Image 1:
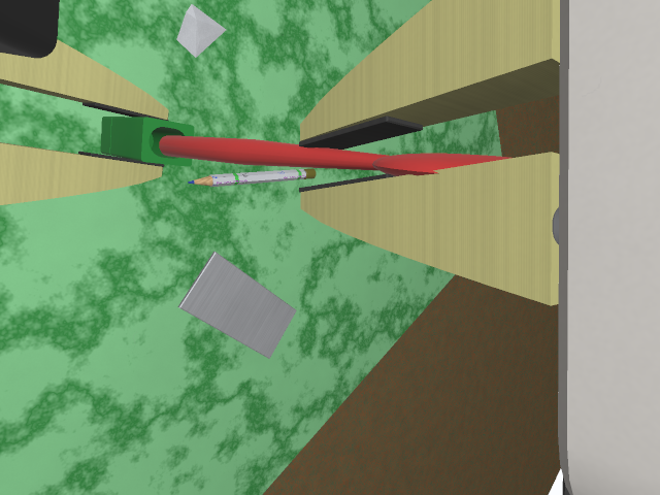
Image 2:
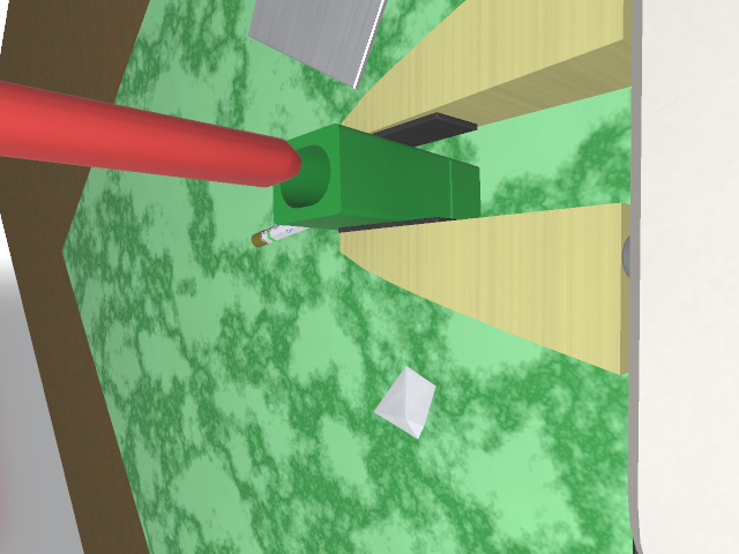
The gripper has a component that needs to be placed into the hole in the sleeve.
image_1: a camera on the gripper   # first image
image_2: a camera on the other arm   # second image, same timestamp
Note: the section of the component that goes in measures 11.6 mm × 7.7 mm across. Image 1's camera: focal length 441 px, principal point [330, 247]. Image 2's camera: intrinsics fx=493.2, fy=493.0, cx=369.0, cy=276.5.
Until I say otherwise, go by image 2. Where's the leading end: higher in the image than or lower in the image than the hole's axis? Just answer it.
higher
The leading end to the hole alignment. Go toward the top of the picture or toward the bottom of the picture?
down
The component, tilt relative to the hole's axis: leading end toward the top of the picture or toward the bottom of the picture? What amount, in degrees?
up, 2°
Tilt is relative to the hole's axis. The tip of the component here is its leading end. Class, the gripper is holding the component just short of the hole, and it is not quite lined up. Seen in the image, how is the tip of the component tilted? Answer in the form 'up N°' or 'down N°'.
up 2°
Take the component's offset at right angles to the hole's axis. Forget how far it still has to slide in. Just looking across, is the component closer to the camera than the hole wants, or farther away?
closer
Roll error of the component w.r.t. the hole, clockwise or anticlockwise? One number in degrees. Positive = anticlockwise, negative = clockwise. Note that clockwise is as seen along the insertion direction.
8
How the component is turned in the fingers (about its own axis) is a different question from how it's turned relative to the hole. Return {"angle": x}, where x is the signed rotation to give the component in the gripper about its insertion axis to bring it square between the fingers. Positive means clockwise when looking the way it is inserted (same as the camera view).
{"angle": 8}
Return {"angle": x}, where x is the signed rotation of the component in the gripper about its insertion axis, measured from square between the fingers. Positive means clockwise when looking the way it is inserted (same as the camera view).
{"angle": -8}
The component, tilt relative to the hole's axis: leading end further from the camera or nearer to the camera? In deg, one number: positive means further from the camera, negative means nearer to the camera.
-2
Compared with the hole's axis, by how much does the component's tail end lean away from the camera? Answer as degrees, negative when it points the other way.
2
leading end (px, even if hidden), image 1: [168, 145]
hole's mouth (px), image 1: [168, 143]
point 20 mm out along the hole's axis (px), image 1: [191, 145]
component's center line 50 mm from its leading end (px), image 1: [243, 151]
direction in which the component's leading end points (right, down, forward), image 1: [-0.71, -0.19, 0.67]
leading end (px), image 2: [290, 166]
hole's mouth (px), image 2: [303, 177]
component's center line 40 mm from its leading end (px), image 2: [40, 126]
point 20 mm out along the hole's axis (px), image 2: [211, 160]
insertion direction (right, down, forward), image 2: [0.69, 0.00, 0.73]
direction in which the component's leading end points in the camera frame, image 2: [0.72, -0.02, 0.70]
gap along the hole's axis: 4.9 mm
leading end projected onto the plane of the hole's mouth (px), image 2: [310, 170]
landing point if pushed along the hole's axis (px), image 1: [163, 144]
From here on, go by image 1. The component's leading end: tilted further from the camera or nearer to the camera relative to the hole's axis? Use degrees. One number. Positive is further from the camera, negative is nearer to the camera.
-3
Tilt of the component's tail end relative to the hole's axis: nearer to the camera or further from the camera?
further
